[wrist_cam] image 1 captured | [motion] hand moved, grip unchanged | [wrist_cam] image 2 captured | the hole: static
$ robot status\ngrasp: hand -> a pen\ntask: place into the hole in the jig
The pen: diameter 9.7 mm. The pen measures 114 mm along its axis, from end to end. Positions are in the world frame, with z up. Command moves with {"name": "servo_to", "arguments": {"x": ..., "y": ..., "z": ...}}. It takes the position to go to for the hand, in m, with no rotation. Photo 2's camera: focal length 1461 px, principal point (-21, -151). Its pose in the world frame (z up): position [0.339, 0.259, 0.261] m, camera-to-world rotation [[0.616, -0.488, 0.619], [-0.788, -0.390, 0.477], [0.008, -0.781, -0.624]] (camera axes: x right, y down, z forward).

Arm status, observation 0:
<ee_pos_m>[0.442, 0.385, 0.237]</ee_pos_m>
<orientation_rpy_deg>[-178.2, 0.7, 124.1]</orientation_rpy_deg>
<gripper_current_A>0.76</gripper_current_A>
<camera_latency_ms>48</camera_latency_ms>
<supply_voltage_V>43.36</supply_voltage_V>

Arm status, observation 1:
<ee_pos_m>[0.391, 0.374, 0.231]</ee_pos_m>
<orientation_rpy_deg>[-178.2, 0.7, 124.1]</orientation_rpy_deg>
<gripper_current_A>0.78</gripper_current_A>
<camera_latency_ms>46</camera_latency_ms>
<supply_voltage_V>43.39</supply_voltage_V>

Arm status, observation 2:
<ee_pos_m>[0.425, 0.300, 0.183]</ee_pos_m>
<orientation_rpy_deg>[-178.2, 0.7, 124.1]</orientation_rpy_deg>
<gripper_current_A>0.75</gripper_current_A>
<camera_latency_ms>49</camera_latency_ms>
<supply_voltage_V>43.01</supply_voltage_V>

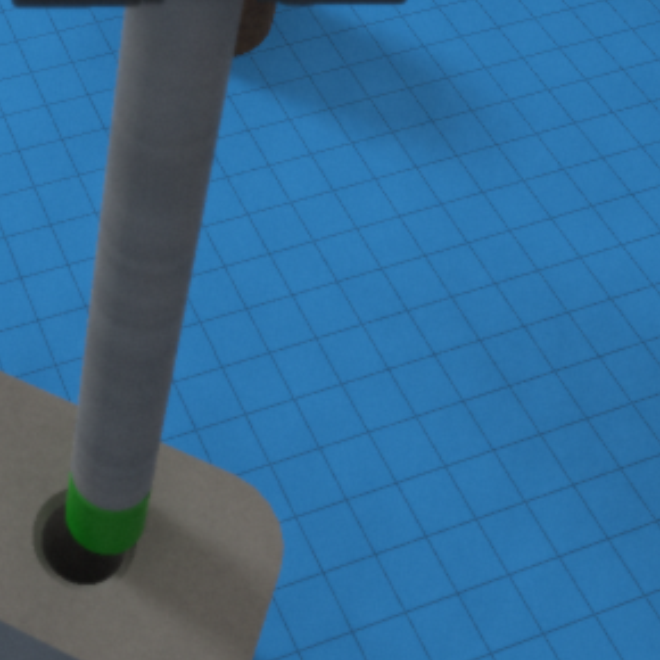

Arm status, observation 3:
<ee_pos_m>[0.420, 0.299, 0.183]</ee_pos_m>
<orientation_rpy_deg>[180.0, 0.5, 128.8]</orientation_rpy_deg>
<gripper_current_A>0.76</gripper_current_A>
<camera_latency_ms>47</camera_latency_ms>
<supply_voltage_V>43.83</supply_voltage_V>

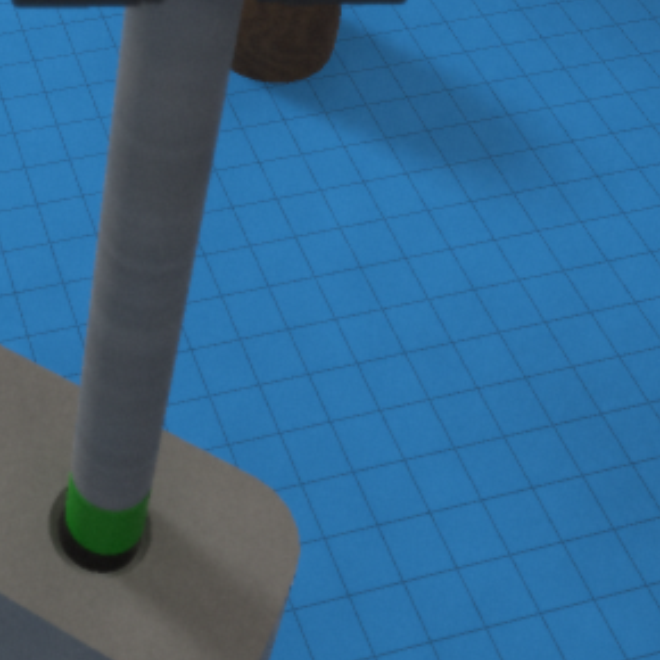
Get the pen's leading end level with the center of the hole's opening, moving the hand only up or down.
{"name": "servo_to", "arguments": {"x": 0.420, "y": 0.299, "z": 0.183}}
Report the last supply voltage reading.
43.83 V
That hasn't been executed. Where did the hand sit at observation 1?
[0.391, 0.374, 0.231]
